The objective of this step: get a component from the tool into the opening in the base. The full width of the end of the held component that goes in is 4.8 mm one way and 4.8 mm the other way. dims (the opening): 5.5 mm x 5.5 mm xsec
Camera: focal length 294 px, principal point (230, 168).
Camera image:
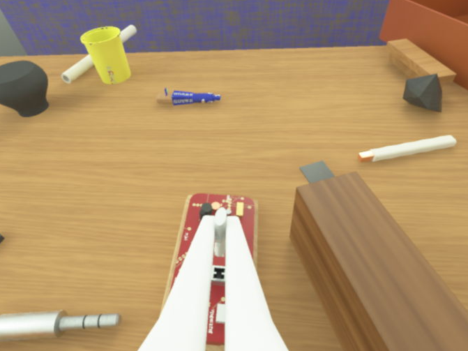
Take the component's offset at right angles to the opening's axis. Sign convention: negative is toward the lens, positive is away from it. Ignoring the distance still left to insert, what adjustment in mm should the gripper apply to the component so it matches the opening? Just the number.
-4
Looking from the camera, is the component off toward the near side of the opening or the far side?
Far side
